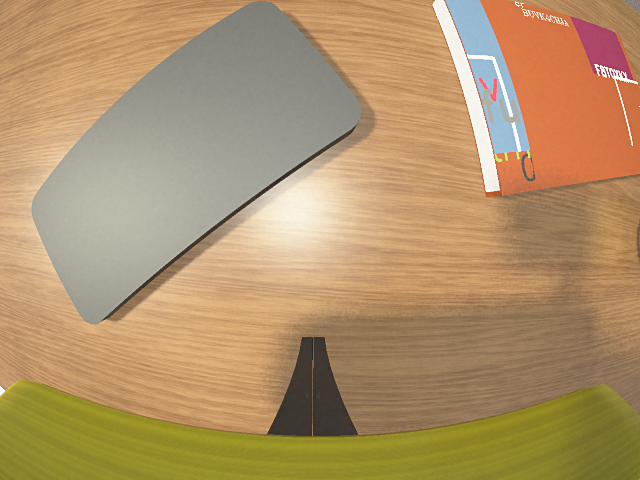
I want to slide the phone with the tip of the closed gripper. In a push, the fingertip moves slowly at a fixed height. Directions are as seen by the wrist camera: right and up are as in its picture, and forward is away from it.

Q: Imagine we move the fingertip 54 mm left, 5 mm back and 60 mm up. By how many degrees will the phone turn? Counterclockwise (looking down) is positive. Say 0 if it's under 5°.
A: 0

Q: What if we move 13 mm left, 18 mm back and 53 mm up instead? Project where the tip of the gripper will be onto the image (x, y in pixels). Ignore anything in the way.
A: [271, 198]
